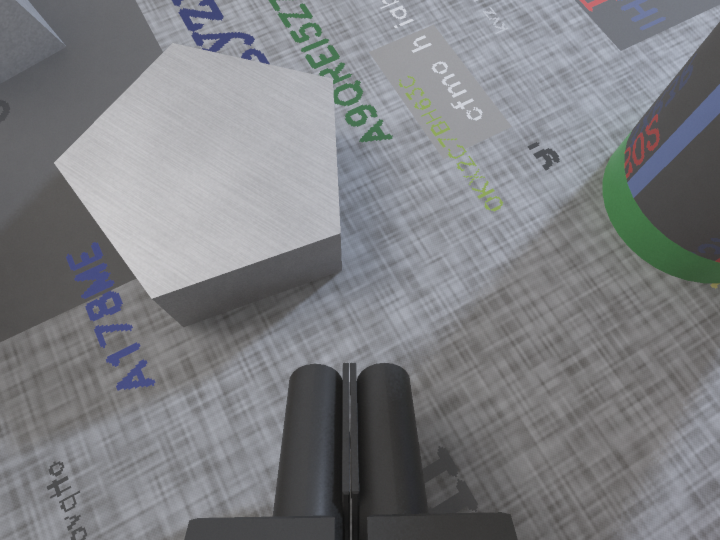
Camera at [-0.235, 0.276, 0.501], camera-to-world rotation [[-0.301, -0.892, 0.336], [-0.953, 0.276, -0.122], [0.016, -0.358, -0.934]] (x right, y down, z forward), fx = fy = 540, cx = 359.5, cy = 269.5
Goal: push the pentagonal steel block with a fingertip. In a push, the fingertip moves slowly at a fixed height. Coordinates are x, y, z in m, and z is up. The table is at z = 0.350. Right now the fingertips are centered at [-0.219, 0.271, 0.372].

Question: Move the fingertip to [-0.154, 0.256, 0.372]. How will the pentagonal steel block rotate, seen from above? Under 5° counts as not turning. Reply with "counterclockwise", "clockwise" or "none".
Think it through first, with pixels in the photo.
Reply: The push goes from [349, 400] to [332, 154].
In the photo, it goes mostly up.
The center of mass is at [222, 181]. Projected to the push's height, it's at [215, 165].
The push's line passes right of the center of mass.
Pushing up, right of the center of mass, turns it counterclockwise.
Answer: counterclockwise
